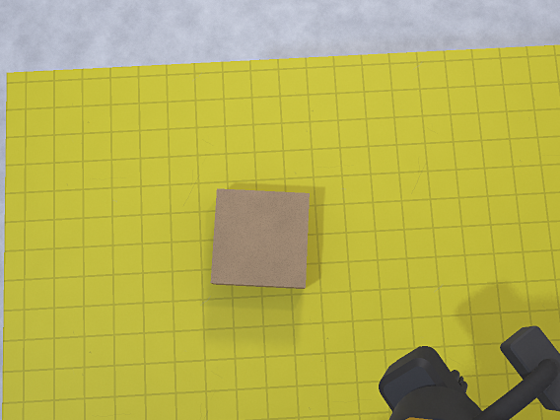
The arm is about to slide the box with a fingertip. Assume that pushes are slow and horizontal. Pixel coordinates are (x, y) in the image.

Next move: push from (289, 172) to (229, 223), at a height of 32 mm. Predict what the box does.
It slides, and turns counterclockwise by about 30° (seen from above).
